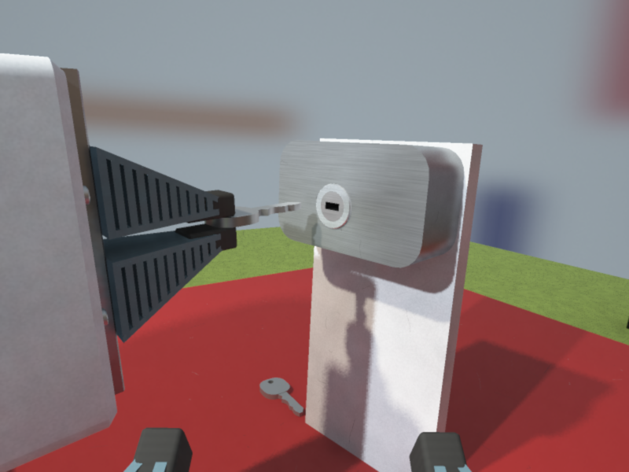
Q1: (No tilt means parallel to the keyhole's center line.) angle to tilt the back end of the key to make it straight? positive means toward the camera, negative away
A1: +7.1°
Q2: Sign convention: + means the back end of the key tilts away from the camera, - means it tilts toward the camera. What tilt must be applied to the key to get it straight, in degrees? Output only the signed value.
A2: -7.1
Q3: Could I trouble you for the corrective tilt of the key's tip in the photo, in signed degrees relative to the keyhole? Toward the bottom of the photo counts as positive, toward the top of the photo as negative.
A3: +3.1°
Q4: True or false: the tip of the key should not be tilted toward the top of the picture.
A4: True
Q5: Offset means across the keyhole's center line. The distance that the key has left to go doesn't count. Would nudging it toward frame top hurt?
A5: Yes
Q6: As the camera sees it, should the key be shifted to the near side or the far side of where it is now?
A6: the near side
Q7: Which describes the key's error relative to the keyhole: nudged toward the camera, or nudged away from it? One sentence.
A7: It's nudged away from the camera.
